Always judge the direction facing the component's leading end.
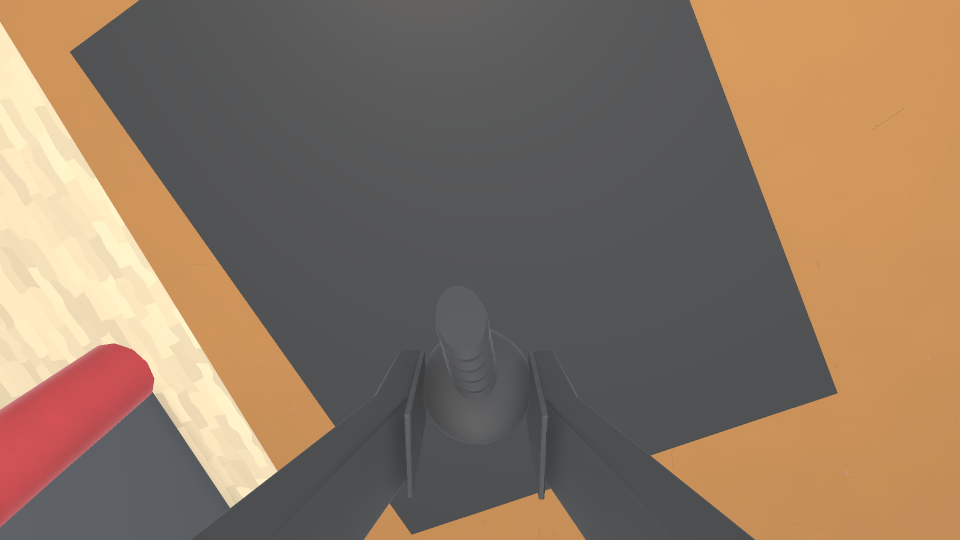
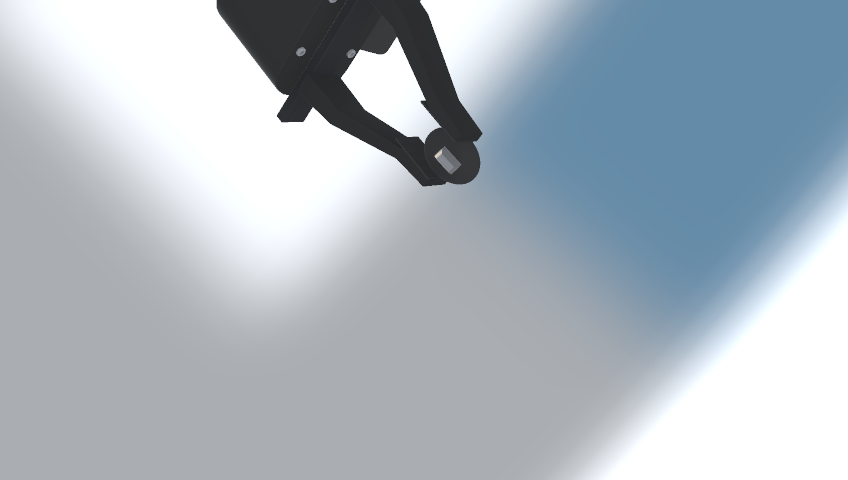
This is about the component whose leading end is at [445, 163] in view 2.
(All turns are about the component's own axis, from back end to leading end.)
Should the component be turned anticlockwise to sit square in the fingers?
yes
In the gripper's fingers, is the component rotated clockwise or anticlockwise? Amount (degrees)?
clockwise, 11°
